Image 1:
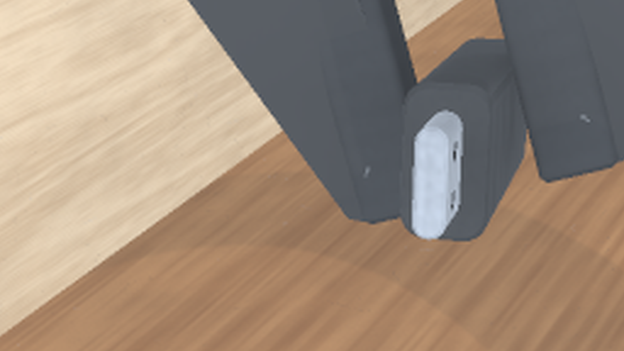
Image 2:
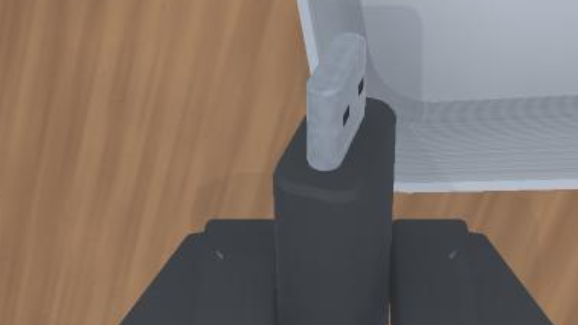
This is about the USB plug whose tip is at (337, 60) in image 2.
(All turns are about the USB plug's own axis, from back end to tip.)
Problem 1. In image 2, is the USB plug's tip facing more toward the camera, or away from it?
Toward

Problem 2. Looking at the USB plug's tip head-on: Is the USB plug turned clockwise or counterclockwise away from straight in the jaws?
Clockwise
